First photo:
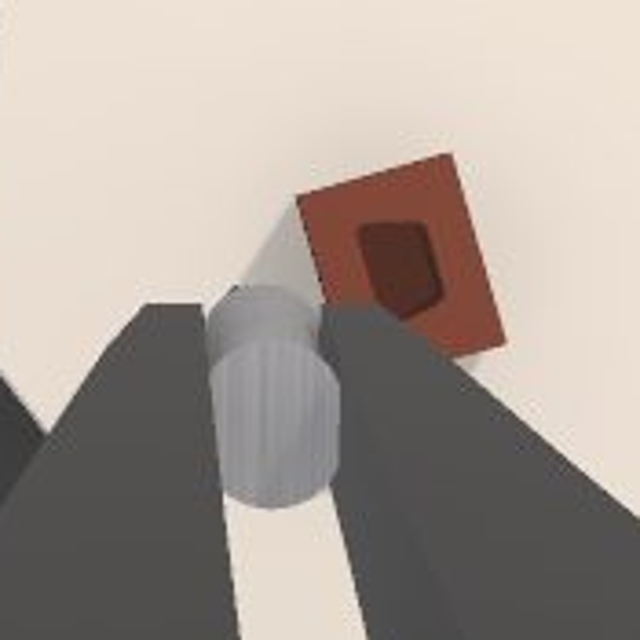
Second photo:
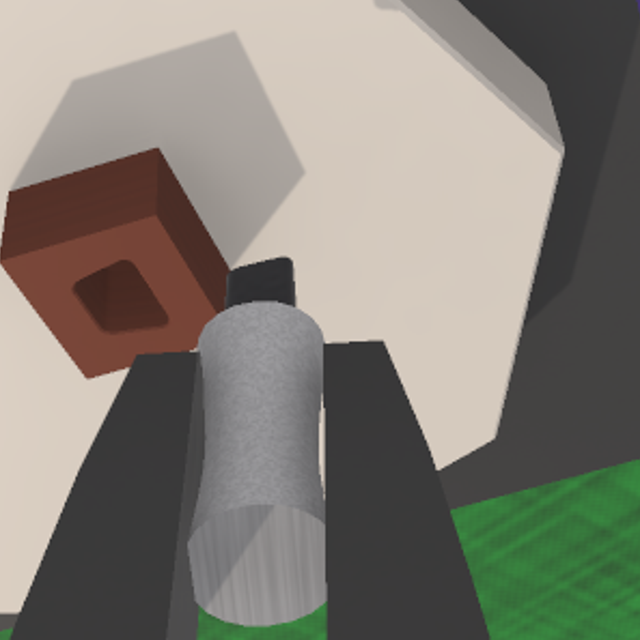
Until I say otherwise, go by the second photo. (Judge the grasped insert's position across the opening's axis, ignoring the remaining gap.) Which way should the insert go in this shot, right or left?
It should go left.
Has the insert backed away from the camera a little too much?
No
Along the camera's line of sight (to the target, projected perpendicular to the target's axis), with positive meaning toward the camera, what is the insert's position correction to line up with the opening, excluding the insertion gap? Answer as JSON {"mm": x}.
{"mm": -7.4}
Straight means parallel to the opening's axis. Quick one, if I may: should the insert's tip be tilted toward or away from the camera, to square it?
Toward
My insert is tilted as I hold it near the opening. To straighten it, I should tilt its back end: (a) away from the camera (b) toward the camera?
a
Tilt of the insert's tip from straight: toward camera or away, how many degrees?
Away, 8°
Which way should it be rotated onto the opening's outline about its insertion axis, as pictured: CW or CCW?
CCW
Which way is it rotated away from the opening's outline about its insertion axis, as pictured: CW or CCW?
CW
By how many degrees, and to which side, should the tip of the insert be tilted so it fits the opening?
2° to the left
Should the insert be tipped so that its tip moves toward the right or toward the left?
Its tip should move toward the left.
